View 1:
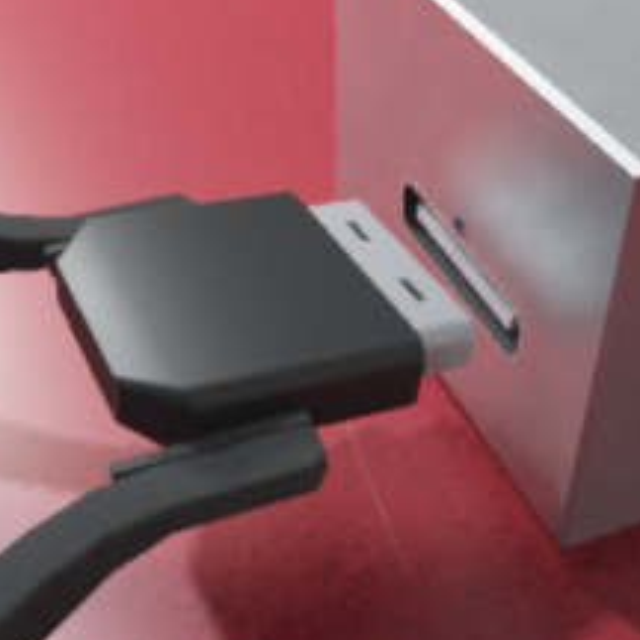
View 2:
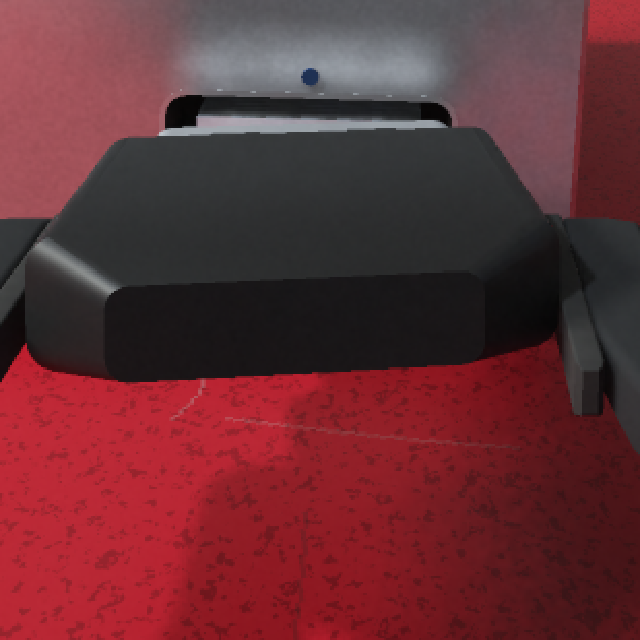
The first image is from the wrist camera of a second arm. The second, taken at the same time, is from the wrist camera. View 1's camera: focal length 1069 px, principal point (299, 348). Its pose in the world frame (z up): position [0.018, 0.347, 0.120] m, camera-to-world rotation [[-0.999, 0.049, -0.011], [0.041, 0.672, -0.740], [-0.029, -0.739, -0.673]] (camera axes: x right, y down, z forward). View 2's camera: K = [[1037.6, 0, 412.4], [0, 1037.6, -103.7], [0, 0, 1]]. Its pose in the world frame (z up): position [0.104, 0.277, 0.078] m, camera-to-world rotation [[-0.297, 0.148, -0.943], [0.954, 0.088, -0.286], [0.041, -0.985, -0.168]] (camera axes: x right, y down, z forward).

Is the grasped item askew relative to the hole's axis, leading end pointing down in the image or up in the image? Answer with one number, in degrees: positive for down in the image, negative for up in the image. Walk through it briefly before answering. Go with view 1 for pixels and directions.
Leading end at (407, 278)
30 mm back along its center line: (201, 316)
If it were straight, that would be at (197, 335)
The difference has a component of 16.8 px up in the image
At about 7.9 px/mm, that's 16.8 / 7.9 = 2.1 mm
Its rear end leans asin(2.1 / 30) = 4° that way, so its leading end points down in the image
Final answer: 4
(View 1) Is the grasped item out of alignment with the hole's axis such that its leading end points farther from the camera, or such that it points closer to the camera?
farther
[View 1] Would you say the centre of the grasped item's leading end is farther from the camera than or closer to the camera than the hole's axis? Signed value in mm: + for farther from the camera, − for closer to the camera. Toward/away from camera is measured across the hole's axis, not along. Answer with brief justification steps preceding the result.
View 1: leading end at (407, 278), hole at (456, 265)
View 2: leading end at (304, 156), hole at (309, 130)
Let g be the gap along the axis, d the offset away from view 1's camera, and s the offset downward in view 1
s ≈ 0.0 mm
In view 1 it looks 6.8 mm out along the axis: 0.92 g + 0.4 d = 6.8
In view 2 it looks 0.0 mm across the axis (right is positive): -0.63 d + 0.77 s = 0.0
Solving: g = 7.4 mm, d = 0.0 mm
Final answer: 0.0
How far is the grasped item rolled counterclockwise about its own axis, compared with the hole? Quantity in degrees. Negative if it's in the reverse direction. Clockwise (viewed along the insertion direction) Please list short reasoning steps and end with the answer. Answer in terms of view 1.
Across its leading end, its midline runs from (403, 301) to (412, 254)
Matched to the hole, that would run from (402, 300) to (412, 255)
So it's rolled about 2° counterclockwise
Final answer: 2
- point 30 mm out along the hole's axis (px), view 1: (250, 320)
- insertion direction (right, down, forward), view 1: [0.93, -0.26, 0.25]
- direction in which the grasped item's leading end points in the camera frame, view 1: [0.90, -0.18, 0.39]
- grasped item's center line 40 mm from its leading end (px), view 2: (299, 298)
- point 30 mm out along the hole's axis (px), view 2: (284, 258)
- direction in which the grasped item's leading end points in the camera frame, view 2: [-0.09, -0.02, 1.00]
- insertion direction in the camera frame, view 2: [-0.02, -0.17, 0.99]
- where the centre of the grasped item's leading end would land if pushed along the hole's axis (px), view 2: (309, 131)
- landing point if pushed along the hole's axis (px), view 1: (456, 265)
